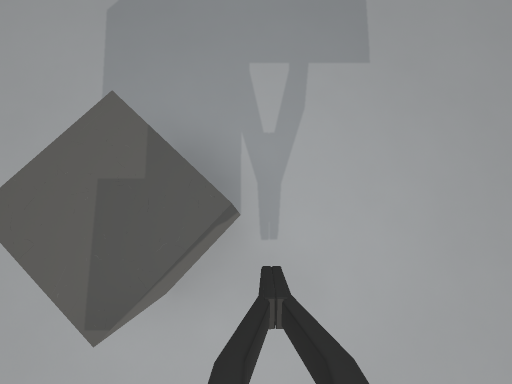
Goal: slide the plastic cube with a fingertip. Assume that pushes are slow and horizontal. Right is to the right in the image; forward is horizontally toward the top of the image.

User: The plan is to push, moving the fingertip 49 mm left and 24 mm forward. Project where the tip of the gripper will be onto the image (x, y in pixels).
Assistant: (183, 235)

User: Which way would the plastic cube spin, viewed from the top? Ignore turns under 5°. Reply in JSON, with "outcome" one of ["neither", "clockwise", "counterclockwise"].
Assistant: {"outcome": "neither"}
